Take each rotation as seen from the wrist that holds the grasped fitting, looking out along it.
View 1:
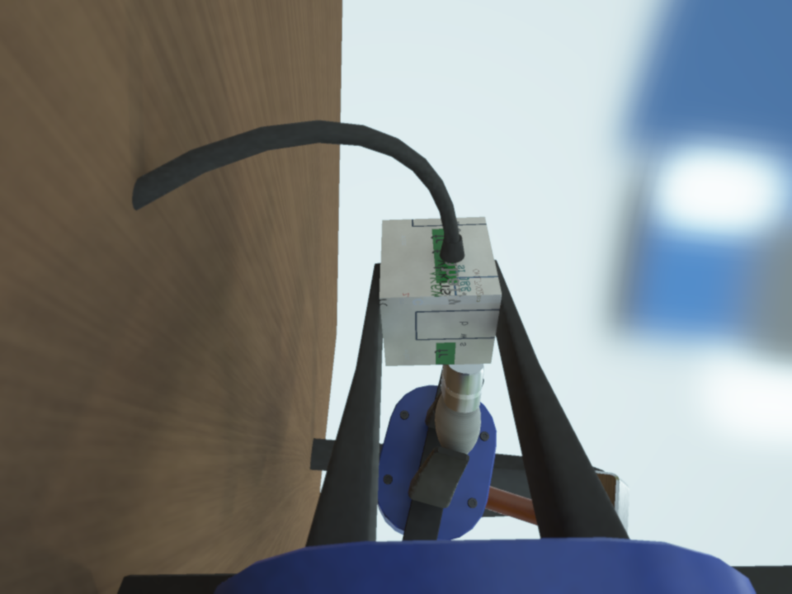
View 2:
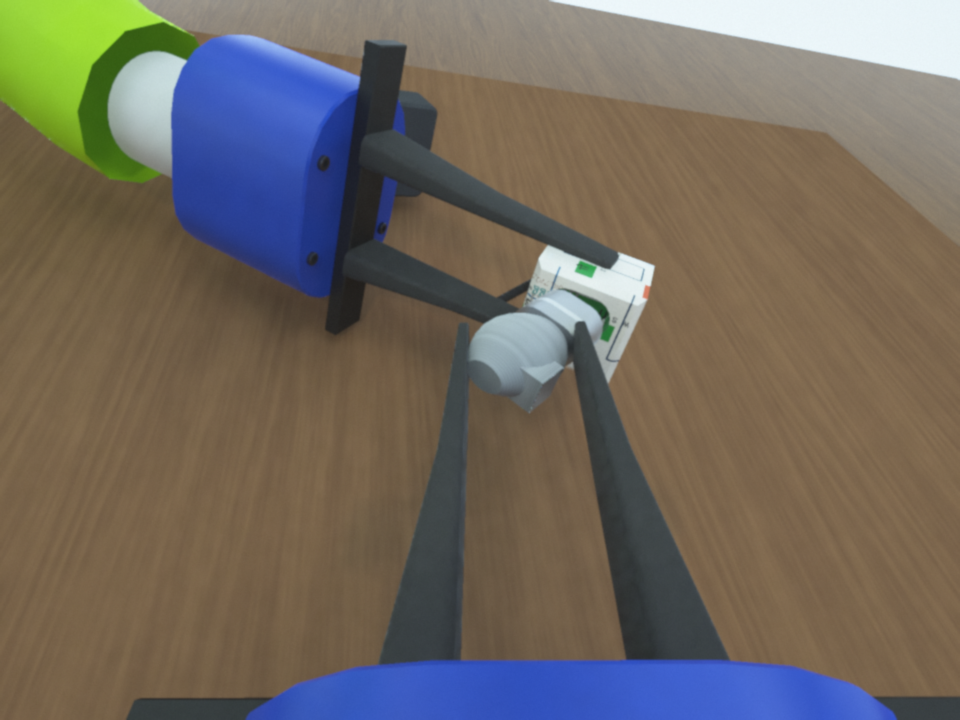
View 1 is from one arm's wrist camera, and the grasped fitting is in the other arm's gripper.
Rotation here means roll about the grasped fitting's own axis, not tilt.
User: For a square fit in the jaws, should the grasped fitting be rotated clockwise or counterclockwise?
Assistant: counterclockwise
